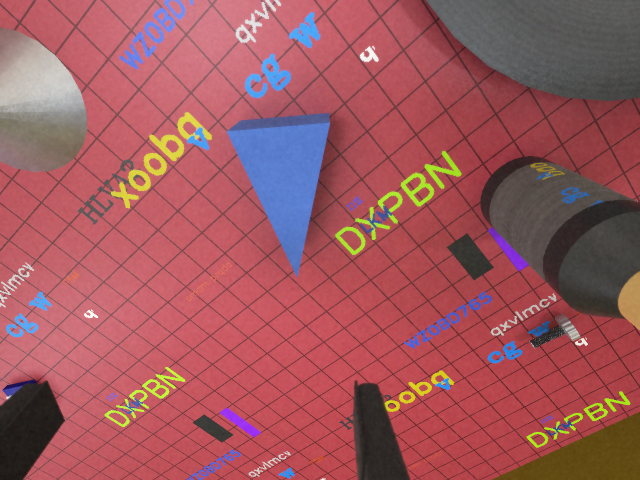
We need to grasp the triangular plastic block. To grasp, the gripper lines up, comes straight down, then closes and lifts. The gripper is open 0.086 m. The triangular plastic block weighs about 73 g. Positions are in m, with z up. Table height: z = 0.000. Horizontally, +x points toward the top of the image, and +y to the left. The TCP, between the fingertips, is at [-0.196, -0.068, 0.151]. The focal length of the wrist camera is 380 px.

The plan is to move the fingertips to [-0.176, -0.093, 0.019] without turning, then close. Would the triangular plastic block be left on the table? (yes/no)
no

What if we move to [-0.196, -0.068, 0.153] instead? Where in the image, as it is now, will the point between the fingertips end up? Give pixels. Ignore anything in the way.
[203, 404]

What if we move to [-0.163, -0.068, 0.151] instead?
[187, 307]

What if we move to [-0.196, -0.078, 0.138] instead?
[247, 366]

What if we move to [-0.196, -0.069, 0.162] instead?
[194, 434]

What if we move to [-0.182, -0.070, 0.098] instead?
[242, 267]

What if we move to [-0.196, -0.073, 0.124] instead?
[238, 337]
